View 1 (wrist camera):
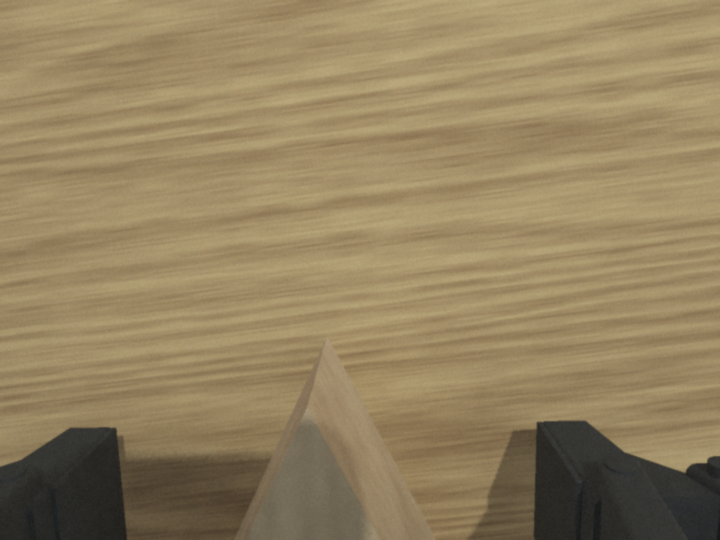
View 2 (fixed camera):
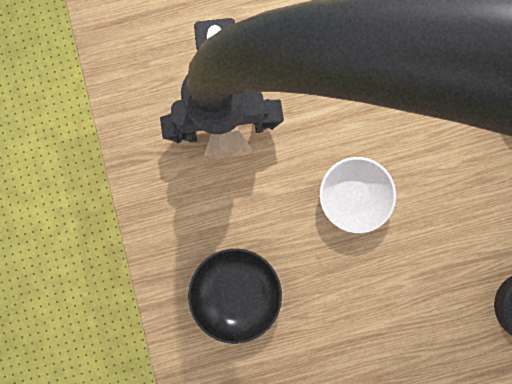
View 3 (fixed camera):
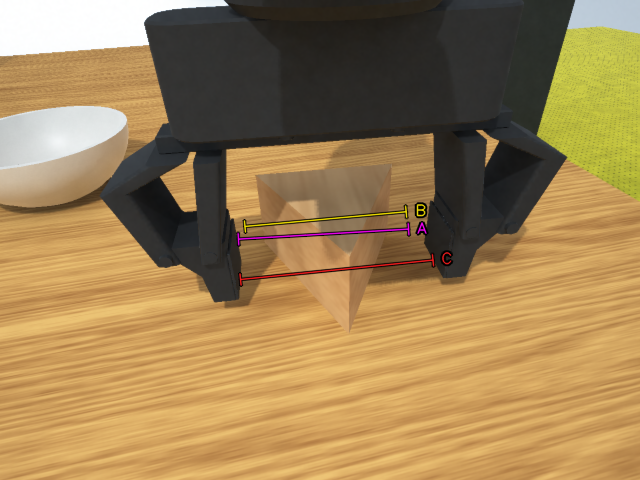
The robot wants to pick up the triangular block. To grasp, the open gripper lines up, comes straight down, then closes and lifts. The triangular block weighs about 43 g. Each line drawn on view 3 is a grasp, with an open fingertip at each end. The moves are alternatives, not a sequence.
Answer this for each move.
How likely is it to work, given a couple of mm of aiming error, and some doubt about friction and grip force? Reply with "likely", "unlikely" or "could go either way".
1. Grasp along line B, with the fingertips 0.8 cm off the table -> likely
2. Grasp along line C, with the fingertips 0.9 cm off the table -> likely
